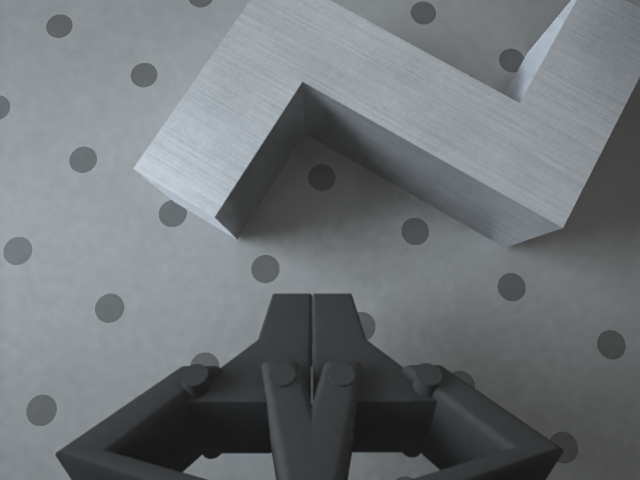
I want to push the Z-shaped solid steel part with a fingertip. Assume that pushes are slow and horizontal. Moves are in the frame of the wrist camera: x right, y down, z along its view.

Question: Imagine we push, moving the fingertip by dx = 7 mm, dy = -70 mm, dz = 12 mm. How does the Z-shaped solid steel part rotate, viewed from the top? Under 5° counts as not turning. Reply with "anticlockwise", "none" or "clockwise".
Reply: clockwise

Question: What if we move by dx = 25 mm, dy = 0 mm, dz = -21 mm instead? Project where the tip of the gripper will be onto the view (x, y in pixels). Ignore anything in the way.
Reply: [445, 341]

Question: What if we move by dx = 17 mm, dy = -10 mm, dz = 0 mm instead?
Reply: [384, 278]

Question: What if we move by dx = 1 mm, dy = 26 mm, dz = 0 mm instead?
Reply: [317, 431]

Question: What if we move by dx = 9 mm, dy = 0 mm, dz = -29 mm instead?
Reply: [363, 352]
